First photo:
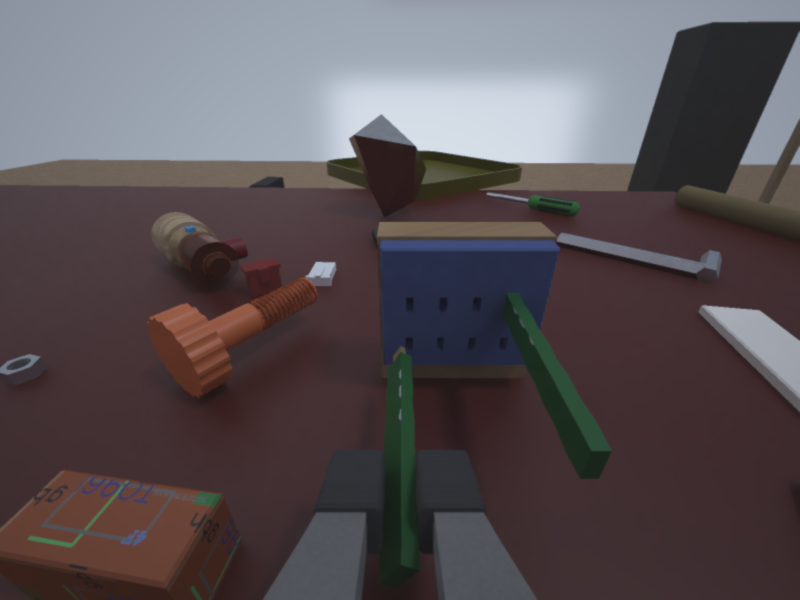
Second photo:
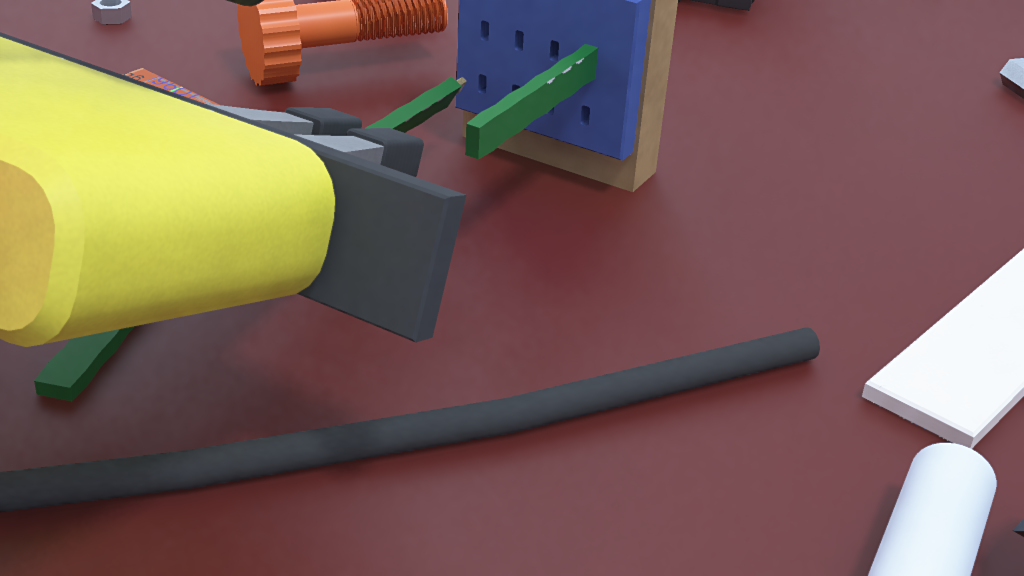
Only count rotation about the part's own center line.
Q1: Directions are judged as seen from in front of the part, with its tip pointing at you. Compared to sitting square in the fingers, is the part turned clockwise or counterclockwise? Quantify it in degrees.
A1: counterclockwise, 30 degrees
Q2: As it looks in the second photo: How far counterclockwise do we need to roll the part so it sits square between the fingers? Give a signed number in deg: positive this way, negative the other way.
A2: +30
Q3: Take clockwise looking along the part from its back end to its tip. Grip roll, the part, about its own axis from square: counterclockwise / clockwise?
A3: clockwise
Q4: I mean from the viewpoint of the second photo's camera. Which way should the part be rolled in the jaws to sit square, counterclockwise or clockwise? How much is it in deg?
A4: counterclockwise, 30 degrees
